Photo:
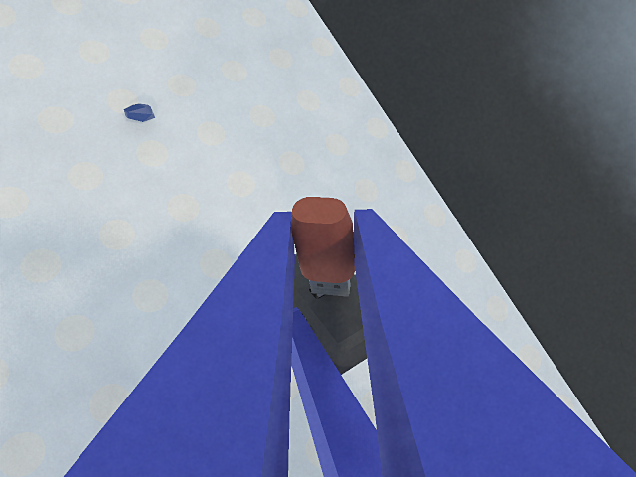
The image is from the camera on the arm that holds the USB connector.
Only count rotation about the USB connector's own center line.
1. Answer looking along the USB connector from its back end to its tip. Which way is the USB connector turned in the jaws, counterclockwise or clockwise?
Clockwise
